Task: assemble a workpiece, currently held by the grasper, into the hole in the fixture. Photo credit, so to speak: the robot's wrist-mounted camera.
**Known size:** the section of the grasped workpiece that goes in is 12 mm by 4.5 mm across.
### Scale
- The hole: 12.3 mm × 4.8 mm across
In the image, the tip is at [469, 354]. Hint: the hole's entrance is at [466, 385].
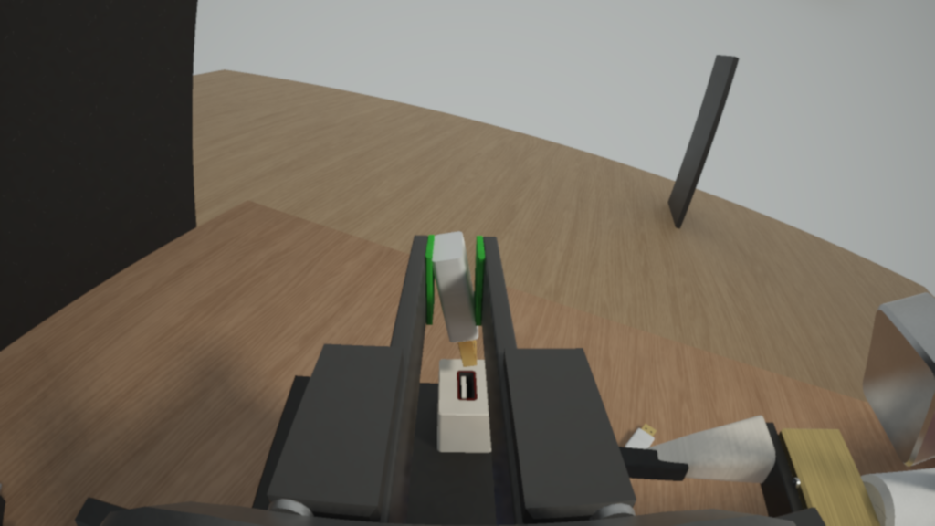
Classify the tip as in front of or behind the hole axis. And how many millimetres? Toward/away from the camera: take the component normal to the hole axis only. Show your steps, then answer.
Tip at [469, 354], hole at [466, 385]
Gap along the axis ≈ 7.2 mm
Pushed straight in, it lands at [468, 370]
Its miss has a component of 14.3 px away from the viewer
Scale that way ≈ 2.1 px/mm
Offset = 14.3 / 2.1 = 6.8 mm
Final answer: behind, 6.8 mm
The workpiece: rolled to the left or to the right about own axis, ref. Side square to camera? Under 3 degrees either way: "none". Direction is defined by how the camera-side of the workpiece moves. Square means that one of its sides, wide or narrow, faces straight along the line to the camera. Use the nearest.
left
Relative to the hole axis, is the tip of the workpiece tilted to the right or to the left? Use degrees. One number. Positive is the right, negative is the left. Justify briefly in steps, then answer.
Tip at [469, 354]
30 mm back along its center line: [453, 276]
If it were straight, that would be at [475, 275]
The difference has a component of 21.8 px to the left
At about 3.47 px/mm, that's 21.8 / 3.47 = 6.3 mm
Its back end leans asin(6.3 / 30) = 12° that way, so its tip points to the right
Final answer: 12
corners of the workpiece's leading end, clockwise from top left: [462, 343], [476, 341], [477, 366], [463, 367]
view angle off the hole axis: 45 degrees
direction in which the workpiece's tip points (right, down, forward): [0.16, 0.86, 0.49]
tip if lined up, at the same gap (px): [468, 368]
